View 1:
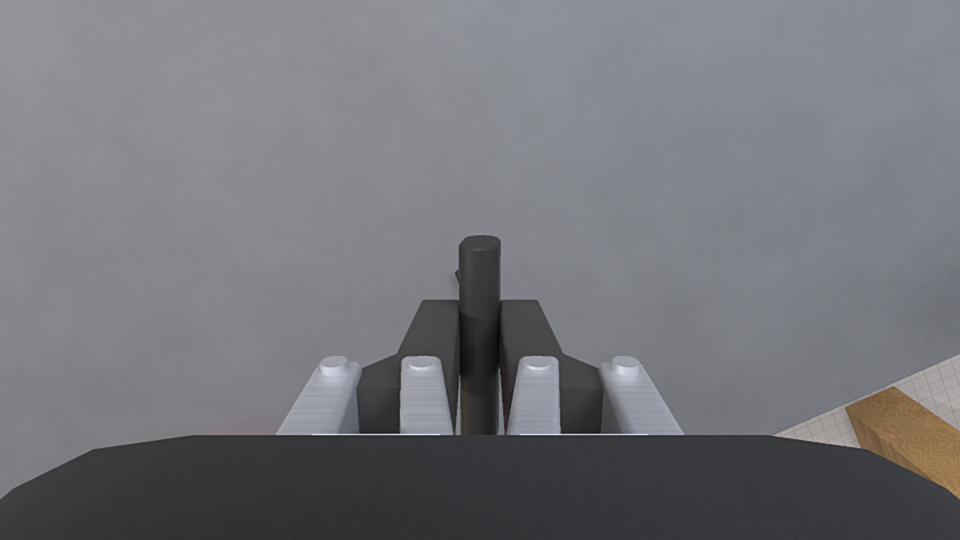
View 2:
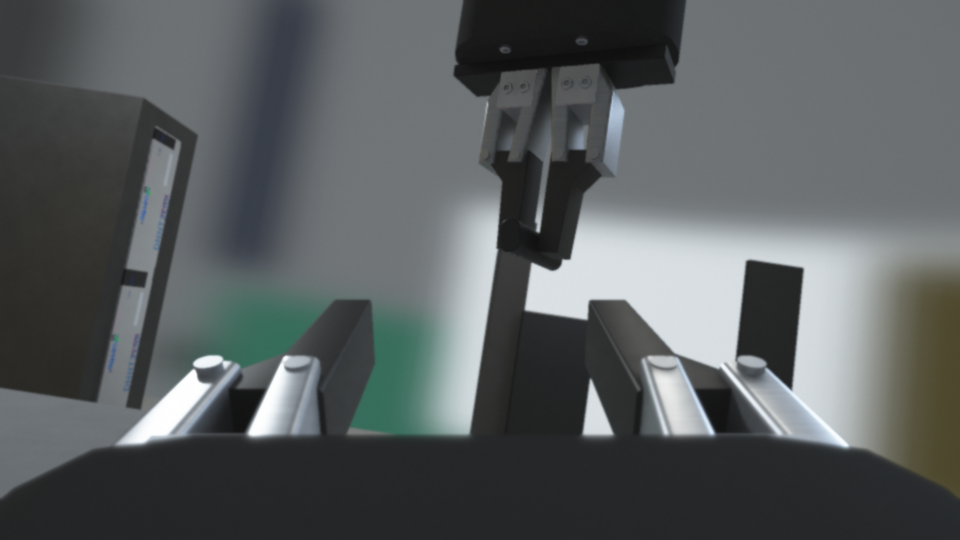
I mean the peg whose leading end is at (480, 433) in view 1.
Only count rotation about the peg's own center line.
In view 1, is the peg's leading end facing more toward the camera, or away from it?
Away

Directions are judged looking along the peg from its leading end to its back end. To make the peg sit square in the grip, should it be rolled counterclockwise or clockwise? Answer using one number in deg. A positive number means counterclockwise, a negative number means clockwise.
-9

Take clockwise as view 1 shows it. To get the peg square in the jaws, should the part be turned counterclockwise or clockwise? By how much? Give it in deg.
9° counterclockwise

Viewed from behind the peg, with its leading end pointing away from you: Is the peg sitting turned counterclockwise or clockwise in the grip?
Clockwise
